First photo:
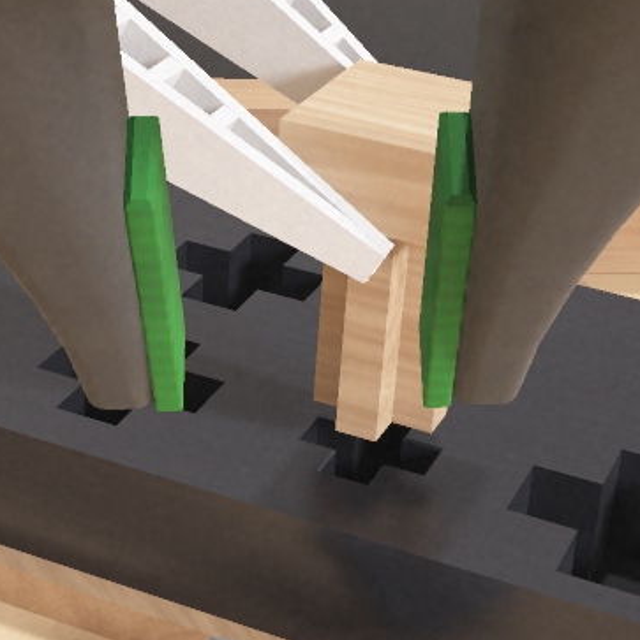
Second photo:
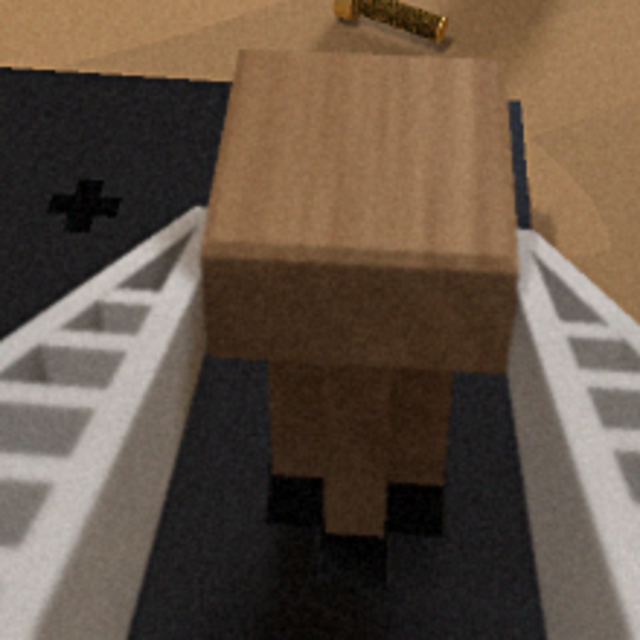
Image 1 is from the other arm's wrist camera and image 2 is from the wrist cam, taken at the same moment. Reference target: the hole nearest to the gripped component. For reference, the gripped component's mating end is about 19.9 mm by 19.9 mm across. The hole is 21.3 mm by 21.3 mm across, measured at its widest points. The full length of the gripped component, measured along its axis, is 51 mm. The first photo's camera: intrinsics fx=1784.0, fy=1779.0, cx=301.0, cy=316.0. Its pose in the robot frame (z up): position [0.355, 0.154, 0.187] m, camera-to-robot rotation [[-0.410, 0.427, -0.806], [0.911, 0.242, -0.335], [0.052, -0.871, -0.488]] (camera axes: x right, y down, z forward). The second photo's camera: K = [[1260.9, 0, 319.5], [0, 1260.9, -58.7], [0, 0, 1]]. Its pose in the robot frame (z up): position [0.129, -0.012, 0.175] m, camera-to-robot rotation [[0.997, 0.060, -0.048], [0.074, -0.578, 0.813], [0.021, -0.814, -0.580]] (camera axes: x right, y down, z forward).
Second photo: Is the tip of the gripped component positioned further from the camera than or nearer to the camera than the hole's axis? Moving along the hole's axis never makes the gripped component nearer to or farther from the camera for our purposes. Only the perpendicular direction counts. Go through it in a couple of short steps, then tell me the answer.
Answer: The second photo: tip at (358, 453), hole at (356, 497)
The first photo: tip at (379, 407), hole at (369, 443)
Let g be the gap along the axis, d the offset away from the second photo's camera, and s the offset to the right in the second photo
s ≈ 0.0 mm
In the second photo it looks 4.7 mm out along the axis: 0.51 g + 0.86 d = 4.7
In the first photo it looks 5.8 mm out along the axis: 0.84 g - 0.19 d - 0.51 s = 5.8
Solving: g = 7.2 mm, d = 1.2 mm
Final answer: further
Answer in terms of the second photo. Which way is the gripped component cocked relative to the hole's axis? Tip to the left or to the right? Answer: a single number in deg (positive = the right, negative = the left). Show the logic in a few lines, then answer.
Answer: Tip at (358, 453)
50 mm back along its center line: (365, 151)
If it were straight, that would be at (379, 152)
The difference has a component of 14.0 px to the left
At about 10.45 px/mm, that's 14.0 / 10.45 = 1.3 mm
Its upper end leans asin(1.3 / 50) = 1° that way, so its tip points to the right
Final answer: 1
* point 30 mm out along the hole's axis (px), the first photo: (383, 277)
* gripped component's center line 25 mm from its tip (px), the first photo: (393, 264)
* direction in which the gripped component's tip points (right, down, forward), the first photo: [-0.06, 0.88, 0.47]
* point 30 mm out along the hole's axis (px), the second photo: (366, 341)
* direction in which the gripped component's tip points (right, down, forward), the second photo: [0.01, 0.81, 0.58]
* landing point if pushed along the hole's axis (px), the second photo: (356, 488)
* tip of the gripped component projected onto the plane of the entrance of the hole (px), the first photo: (376, 445)
